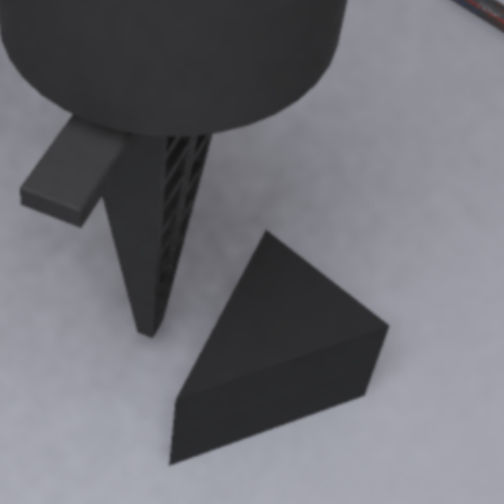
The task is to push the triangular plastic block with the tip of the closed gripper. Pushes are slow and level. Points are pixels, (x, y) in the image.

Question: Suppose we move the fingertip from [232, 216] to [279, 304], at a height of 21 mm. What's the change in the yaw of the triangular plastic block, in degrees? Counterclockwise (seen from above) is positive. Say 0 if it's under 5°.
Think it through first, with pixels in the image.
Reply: In the image, it goes mostly down.
The center of mass is at [270, 352]. Projected to the push's height, it's at [271, 347].
The push's line passes right of the center of mass.
Pushing down, right of the center of mass, turns it clockwise.
Answer: -23
